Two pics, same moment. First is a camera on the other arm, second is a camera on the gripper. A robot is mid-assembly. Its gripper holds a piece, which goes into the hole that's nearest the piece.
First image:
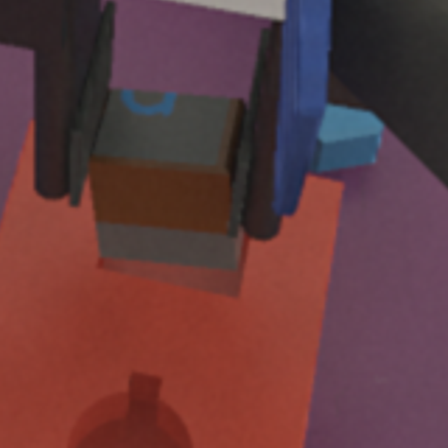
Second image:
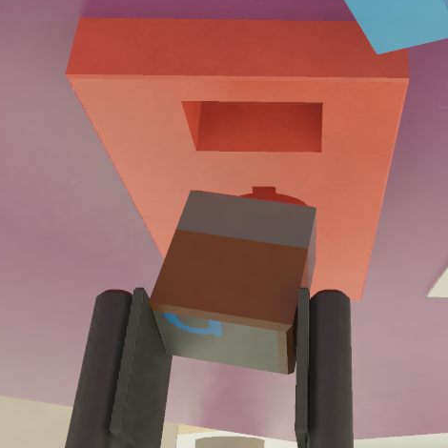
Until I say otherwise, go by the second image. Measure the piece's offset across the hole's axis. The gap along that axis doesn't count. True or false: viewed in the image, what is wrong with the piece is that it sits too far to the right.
True
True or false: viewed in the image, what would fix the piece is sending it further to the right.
False
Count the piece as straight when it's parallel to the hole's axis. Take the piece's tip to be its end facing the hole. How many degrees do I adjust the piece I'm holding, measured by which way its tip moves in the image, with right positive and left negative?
-10°
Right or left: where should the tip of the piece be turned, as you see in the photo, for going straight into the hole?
left
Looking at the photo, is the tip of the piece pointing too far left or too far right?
It's pointing too far right.
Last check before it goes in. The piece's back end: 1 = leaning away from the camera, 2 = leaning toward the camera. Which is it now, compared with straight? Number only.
2
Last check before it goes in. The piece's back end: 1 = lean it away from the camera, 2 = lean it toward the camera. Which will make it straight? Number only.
1
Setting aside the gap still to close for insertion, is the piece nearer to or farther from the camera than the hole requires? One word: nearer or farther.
farther
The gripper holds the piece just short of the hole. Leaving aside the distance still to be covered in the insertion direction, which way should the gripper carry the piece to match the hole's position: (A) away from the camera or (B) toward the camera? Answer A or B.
B
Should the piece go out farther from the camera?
No
